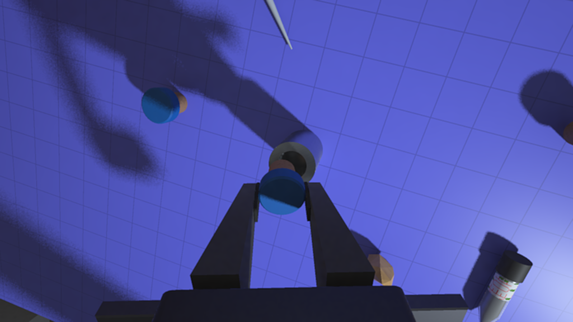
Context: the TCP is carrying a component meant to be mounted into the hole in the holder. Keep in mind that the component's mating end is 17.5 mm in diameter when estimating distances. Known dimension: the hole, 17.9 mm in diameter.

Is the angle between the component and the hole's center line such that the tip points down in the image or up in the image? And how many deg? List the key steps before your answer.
Tip at (281, 171)
20 mm back along its center line: (281, 190)
If it were straight, that would be at (272, 182)
The difference has a component of 7.7 px down in the image
At about 1.76 px/mm, that's 7.7 / 1.76 = 4.4 mm
Its tail end leans asin(4.4 / 20) = 13° that way, so its tip points up in the image
Answer: 13 degrees up

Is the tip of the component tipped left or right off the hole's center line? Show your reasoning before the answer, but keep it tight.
Tip at (281, 171)
20 mm back along its center line: (281, 190)
If it were straight, that would be at (272, 182)
The difference has a component of 8.6 px right
At about 1.83 px/mm, that's 8.6 / 1.83 = 4.7 mm
Its tail end leans asin(4.7 / 20) = 14° that way, so its tip points left
Answer: Left

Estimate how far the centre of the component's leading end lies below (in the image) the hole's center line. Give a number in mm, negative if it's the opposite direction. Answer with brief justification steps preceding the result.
Tip at (281, 171), hole at (291, 165)
Gap along the axis ≈ 3.7 mm
Pushed straight in, it lands at (283, 169)
Its miss has a component of 4.4 px down in the image
Scale that way ≈ 1.59 px/mm
Offset = 4.4 / 1.59 = 2.8 mm
Answer: 2.8

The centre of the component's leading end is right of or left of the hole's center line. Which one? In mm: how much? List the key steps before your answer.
Tip at (281, 171), hole at (291, 165)
Gap along the axis ≈ 3.7 mm
Pushed straight in, it lands at (283, 169)
Its miss has a component of 8.7 px left
Scale that way ≈ 1.63 px/mm
Offset = 8.7 / 1.63 = 5.3 mm
Answer: 5.3 mm left
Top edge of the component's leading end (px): (281, 159)
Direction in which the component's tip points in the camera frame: [-0.02, -0.48, 0.88]
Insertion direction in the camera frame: [0.22, -0.27, 0.94]
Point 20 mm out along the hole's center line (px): (284, 176)
